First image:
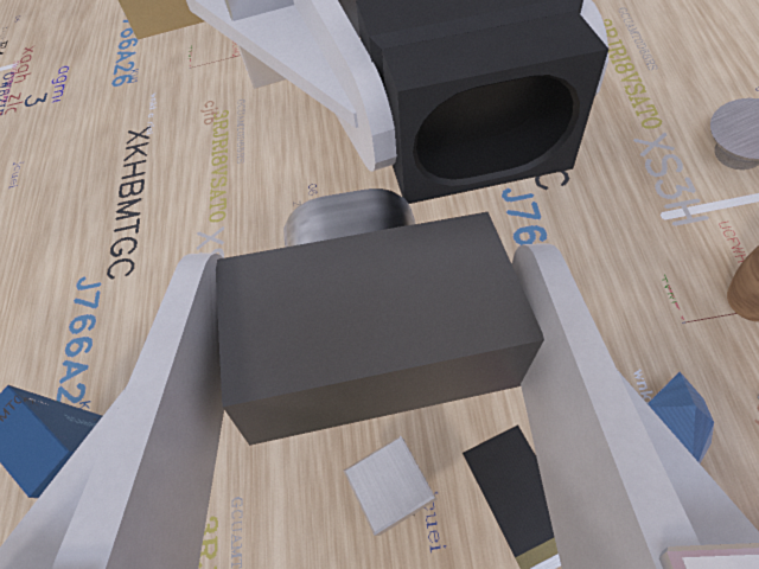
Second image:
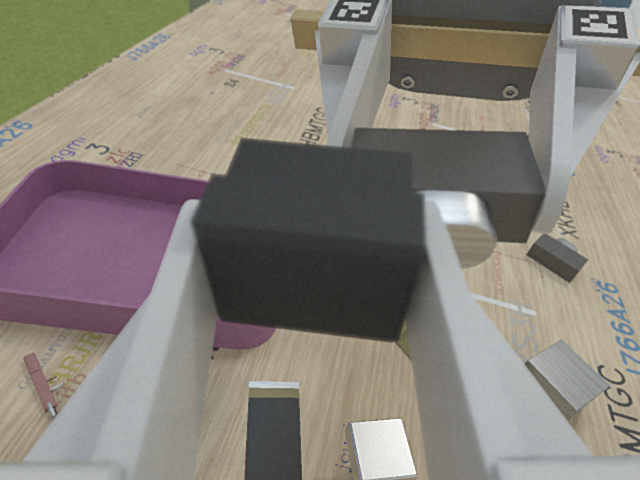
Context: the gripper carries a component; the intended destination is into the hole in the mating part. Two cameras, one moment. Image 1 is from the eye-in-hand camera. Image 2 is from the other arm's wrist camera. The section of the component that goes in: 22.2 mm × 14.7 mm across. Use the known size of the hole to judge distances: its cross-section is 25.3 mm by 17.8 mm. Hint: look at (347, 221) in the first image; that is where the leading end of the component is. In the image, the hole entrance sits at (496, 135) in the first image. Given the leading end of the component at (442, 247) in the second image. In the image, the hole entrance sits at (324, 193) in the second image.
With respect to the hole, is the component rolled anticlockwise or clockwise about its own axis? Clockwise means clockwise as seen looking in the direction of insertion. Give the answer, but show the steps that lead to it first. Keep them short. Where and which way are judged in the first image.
Across its leading end, its midline runs from (287, 231) to (406, 210)
Matched to the hole, that would run from (287, 234) to (406, 208)
So it's rolled about 4° clockwise
Final answer: Clockwise
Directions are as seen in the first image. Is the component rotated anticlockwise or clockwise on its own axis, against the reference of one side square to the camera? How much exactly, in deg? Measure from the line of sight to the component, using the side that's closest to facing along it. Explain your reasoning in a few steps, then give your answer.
Across its leading end, its midline runs from (287, 231) to (406, 210)
Square to the camera, that would run from (288, 235) to (406, 207)
So it's rolled about 5° clockwise
Final answer: Clockwise, 5 degrees
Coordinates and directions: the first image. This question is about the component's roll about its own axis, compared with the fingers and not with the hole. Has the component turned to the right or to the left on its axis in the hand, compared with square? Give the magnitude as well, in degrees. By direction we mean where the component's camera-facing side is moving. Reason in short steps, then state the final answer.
Across its leading end, its midline runs from (287, 231) to (406, 210)
Square in the fingers, that would run from (287, 231) to (406, 211)
So it's rolled about 0°
Final answer: 0 degrees
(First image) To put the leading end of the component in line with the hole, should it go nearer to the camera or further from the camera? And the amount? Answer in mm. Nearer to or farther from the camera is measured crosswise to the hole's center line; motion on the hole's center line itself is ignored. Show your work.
The first image: leading end at (347, 221), hole at (496, 135)
The second image: leading end at (442, 247), hole at (324, 193)
Let g be the gap along the axis, d the offset away from the first image's camera, and s the offset to the right in the first image
s ≈ -27.4 mm
In the first image it looks 0.2 mm out along the axis: 0.72 g + 0.68 d + 0.15 s = 0.2
In the second image it looks -6.5 mm out along the axis: 0.68 g - 0.73 d + 0.08 s = -6.5
Solving: g = 0.2 mm, d = 6.1 mm
Final answer: Nearer, 6.1 mm
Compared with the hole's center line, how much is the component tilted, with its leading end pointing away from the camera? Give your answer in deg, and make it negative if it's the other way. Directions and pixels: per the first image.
-1
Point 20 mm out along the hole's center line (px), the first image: (545, 231)
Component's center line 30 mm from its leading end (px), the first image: (386, 380)
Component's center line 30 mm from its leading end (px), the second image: (434, 159)
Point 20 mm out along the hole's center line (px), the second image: (335, 133)
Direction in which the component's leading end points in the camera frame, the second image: [-0.12, 0.72, -0.68]
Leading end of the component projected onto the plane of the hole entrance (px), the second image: (442, 247)
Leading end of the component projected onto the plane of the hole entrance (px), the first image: (347, 220)
